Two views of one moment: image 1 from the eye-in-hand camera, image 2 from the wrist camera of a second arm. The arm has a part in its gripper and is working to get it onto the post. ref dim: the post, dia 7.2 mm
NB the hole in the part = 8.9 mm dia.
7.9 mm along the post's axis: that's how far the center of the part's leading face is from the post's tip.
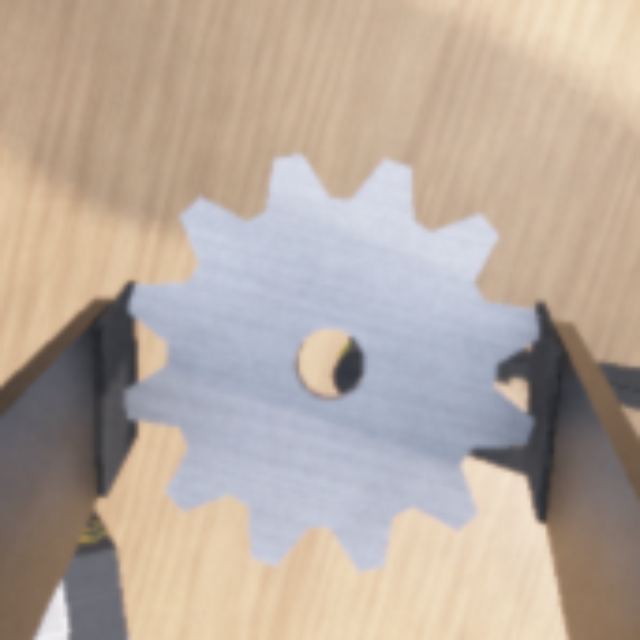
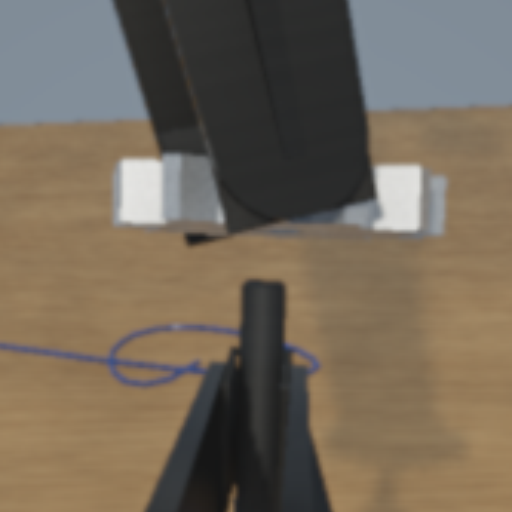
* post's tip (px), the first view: (358, 376)
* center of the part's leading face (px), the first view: (332, 361)
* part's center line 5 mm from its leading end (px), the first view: (331, 363)
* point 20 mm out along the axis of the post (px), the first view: (355, 385)
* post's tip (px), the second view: (264, 280)
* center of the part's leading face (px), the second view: (276, 230)
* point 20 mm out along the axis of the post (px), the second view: (269, 150)
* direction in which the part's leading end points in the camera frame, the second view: [-0.04, 1.00, 0.08]
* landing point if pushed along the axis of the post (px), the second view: (274, 280)
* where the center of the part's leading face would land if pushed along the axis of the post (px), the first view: (334, 359)
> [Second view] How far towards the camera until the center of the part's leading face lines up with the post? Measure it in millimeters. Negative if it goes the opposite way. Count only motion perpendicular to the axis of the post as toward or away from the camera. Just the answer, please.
3.6
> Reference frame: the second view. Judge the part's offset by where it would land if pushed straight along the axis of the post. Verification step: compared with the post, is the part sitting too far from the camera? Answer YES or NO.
YES
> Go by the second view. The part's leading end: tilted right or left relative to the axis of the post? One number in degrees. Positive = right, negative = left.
0
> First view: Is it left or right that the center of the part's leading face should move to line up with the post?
right
